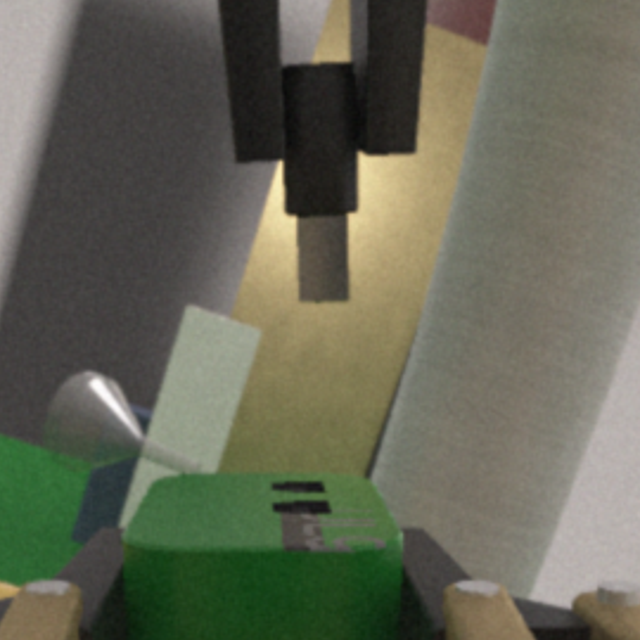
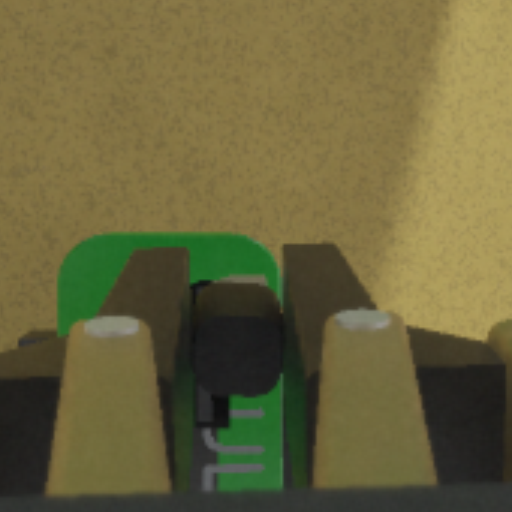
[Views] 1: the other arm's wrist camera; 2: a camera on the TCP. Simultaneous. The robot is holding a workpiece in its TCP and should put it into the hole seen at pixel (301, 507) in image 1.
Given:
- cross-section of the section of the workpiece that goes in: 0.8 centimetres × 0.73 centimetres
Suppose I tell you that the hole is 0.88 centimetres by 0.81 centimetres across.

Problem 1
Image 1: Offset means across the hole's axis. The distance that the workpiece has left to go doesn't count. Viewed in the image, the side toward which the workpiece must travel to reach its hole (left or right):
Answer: Left
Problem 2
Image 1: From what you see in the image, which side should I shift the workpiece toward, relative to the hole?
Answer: The left
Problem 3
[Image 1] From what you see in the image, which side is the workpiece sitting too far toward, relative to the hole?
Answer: The right
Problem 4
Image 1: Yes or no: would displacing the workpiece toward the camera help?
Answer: Yes
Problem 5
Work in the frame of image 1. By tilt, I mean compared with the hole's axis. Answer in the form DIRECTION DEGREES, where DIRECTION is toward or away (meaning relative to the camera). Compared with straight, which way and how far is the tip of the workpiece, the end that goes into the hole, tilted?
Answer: away 7
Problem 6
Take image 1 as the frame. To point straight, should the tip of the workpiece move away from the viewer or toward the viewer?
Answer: toward
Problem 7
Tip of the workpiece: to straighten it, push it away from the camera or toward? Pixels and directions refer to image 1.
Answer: Toward
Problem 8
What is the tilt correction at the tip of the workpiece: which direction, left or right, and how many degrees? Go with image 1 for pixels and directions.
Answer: Left, 2°
